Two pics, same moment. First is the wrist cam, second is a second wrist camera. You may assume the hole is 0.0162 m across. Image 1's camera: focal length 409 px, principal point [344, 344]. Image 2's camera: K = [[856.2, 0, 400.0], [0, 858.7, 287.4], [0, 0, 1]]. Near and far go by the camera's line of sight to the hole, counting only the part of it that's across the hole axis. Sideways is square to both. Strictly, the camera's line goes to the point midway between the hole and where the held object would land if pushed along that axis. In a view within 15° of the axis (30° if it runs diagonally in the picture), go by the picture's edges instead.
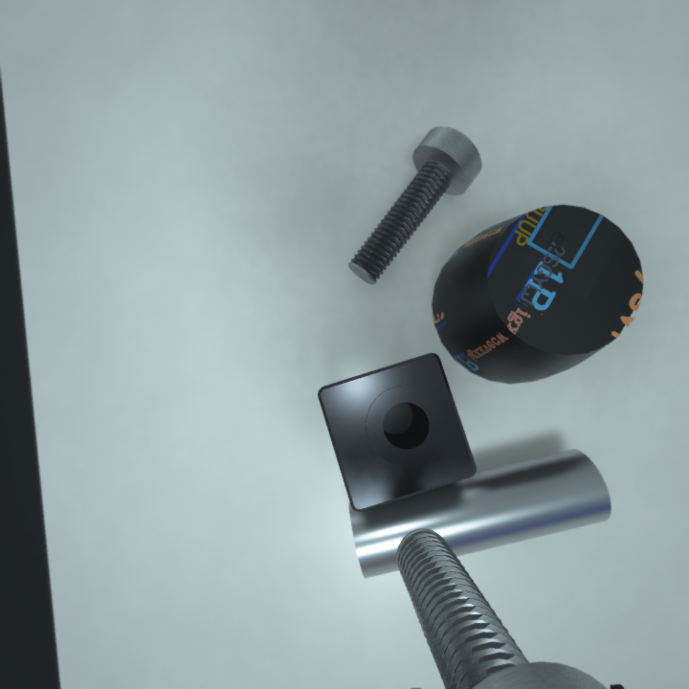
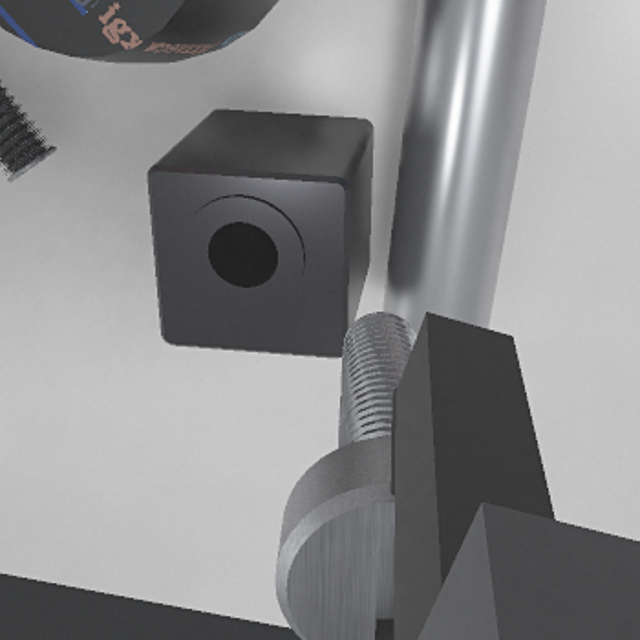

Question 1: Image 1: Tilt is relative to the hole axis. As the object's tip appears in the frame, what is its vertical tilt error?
Tip tilted up

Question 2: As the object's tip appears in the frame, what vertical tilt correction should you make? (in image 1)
Tip tilted down

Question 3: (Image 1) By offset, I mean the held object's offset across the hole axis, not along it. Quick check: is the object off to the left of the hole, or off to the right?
It's off to the right.

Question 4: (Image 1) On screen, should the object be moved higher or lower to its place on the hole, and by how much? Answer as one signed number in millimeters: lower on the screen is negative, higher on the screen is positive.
+34.8 mm

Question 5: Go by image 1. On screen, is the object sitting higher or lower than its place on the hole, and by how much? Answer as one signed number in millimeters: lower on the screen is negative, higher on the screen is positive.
-34.8 mm

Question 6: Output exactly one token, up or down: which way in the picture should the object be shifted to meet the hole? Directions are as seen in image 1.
up

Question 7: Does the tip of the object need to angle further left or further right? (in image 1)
Further right
